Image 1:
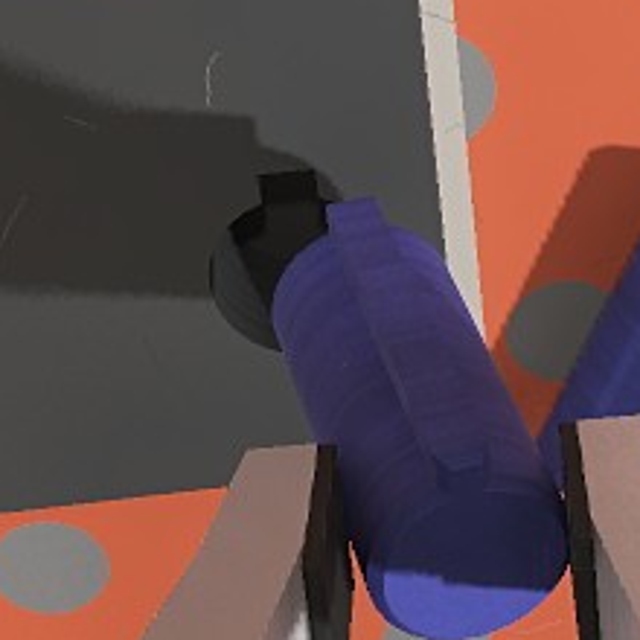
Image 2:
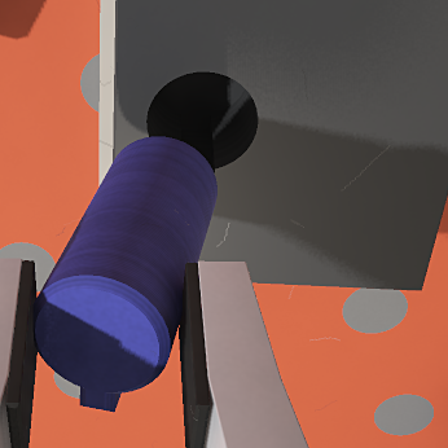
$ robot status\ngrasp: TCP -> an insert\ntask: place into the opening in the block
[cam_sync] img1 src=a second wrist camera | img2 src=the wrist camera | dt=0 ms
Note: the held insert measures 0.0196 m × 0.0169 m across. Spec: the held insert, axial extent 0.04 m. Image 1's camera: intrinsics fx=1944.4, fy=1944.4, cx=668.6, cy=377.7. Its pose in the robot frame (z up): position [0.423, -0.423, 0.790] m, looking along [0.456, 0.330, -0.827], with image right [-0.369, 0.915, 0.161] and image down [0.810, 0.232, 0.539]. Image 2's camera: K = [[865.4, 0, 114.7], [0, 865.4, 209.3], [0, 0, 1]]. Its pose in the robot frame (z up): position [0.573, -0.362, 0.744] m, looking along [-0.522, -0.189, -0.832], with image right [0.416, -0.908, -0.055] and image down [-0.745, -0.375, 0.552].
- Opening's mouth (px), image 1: (301, 277)
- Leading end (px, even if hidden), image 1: (360, 296)
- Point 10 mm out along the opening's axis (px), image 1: (302, 329)
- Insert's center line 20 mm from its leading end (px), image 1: (413, 420)
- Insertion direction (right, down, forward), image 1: [-0.16, -0.54, 0.83]
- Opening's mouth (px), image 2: (202, 122)
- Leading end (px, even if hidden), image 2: (163, 184)
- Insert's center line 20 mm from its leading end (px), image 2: (134, 252)
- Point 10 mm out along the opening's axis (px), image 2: (203, 153)
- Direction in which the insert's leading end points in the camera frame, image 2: [0.24, -0.48, 0.84]
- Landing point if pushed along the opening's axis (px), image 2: (164, 144)
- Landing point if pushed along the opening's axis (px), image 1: (356, 233)
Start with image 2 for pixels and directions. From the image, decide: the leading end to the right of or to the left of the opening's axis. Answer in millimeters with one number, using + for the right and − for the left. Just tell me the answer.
-6.2
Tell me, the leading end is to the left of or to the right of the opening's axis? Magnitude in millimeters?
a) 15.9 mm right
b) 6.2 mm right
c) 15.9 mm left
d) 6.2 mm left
d
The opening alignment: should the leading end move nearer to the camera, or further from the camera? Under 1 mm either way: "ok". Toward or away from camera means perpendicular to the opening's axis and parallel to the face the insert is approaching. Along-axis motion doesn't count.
Nearer
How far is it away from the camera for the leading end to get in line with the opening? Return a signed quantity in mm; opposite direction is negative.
-3.8
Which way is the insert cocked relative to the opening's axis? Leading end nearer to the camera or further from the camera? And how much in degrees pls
4.6° further
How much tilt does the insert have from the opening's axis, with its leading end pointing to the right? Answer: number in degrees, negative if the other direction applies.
10.5
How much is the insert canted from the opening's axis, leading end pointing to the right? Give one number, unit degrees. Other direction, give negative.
10.5
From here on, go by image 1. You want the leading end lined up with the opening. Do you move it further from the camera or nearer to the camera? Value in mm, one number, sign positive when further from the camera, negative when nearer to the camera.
4.8
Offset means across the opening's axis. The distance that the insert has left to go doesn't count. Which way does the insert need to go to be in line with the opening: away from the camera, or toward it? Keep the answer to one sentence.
It needs to go away from the camera.
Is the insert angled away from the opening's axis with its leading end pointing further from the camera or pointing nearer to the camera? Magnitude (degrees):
2.7° nearer
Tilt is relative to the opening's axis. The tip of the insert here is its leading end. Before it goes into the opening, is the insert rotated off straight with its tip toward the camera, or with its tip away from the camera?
It's rotated with its tip toward the camera.
